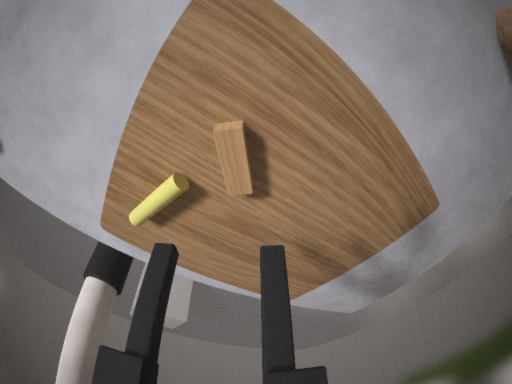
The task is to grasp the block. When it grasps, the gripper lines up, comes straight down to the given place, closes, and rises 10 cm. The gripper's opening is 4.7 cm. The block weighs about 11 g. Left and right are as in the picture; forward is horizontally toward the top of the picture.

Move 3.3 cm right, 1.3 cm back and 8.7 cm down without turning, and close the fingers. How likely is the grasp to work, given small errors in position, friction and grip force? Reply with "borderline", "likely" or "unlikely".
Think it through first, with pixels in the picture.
Open fingertips: (241, 177) and (294, 177)
Their height above the table: 0.0 cm
Way in: a finger hits the block at (238, 182).
Answer: unlikely
